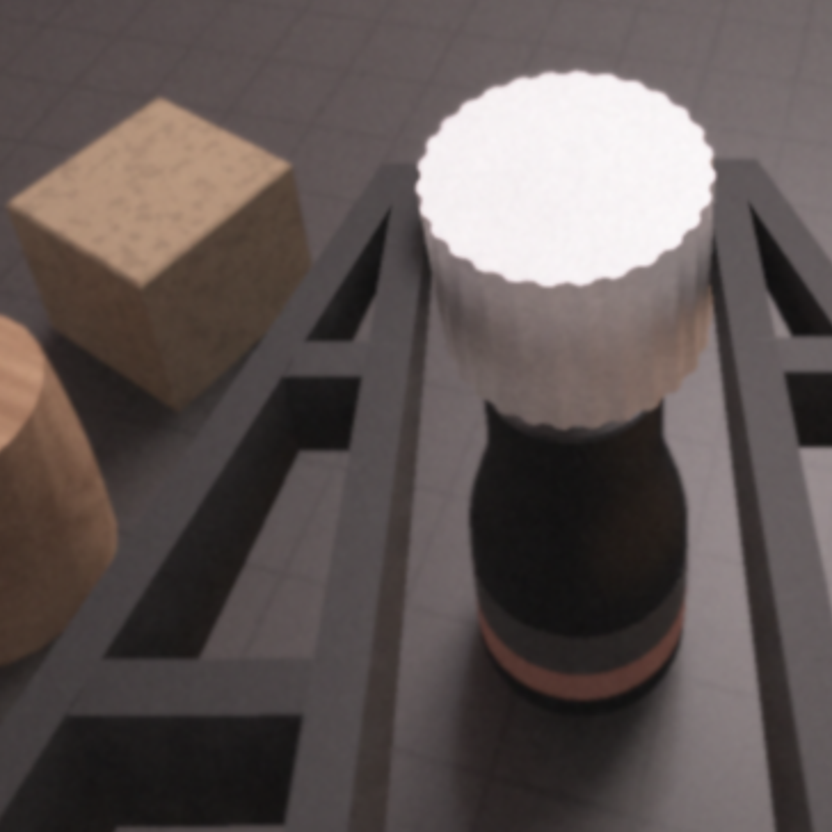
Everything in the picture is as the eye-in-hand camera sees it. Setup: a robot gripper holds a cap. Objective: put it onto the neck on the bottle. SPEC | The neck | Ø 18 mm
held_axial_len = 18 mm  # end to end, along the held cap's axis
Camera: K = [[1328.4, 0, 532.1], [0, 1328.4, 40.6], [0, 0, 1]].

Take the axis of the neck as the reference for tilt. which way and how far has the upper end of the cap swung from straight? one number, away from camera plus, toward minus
-3°
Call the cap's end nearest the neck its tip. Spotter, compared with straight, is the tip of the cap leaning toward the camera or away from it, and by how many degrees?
Away from the camera, 3°
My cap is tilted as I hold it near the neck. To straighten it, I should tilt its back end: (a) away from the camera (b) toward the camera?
a
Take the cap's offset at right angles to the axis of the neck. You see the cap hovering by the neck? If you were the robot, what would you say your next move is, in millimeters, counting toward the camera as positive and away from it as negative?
-5.8 mm
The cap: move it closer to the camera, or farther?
Farther
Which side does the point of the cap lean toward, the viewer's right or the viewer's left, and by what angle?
The viewer's right, 2°
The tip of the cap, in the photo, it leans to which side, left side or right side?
right
